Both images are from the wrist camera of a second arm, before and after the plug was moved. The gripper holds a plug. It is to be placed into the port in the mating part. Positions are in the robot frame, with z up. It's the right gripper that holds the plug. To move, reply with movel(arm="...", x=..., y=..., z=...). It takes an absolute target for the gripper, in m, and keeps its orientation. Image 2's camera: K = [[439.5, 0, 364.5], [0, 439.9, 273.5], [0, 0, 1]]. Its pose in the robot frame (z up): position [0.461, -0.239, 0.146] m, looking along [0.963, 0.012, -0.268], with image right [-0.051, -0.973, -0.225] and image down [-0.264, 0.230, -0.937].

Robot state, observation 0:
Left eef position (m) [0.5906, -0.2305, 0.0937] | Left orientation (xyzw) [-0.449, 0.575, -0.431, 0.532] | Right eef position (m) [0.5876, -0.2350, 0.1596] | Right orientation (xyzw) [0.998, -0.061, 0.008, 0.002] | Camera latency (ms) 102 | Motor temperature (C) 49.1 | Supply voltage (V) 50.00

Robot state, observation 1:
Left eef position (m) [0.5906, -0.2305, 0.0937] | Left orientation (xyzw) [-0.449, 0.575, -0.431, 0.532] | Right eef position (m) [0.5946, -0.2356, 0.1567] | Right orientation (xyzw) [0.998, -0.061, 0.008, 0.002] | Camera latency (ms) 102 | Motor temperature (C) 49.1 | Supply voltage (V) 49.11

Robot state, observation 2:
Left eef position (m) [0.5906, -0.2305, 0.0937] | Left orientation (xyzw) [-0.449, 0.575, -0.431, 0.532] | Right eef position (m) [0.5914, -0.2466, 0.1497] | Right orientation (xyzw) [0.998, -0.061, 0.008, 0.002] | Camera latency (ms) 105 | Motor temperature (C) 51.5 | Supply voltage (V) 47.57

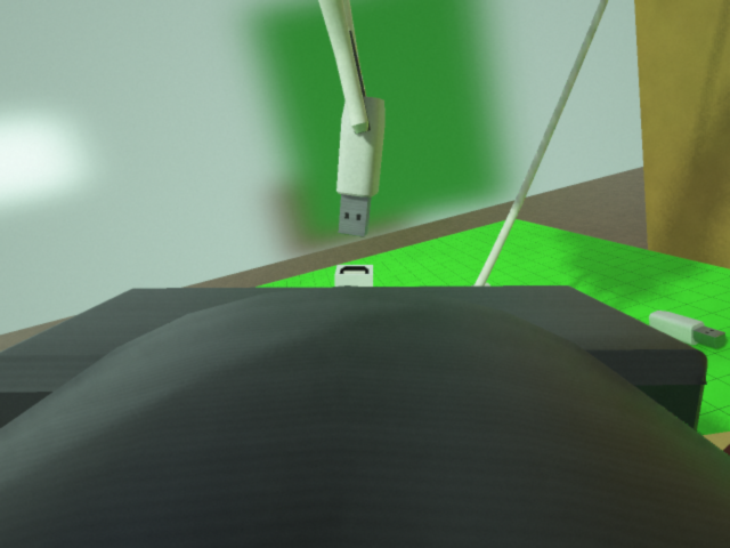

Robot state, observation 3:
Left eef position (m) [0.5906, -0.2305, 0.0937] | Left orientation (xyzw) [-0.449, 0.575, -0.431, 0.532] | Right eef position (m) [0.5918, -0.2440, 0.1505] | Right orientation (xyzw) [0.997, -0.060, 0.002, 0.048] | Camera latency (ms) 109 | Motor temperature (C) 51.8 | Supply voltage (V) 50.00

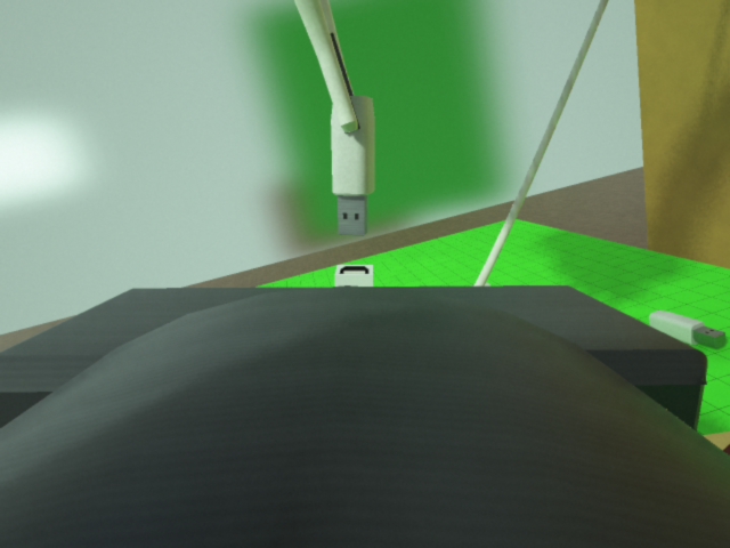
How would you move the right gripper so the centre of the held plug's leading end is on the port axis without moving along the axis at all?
movel(arm="right", x=0.5870, y=-0.2438, z=0.1504)
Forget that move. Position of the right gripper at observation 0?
[0.5876, -0.2350, 0.1596]
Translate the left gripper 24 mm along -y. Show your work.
Now at [0.5906, -0.2305, 0.0937]
Move by [0.0000, -0.0240, 0.0000]
x: 0.5906 + 0.0000 = 0.5906
y: -0.2305 - 0.0240 = -0.2545
z: 0.0937 + 0.0000 = 0.0937
Final answer: movel(arm="left", x=0.5906, y=-0.2545, z=0.0937)
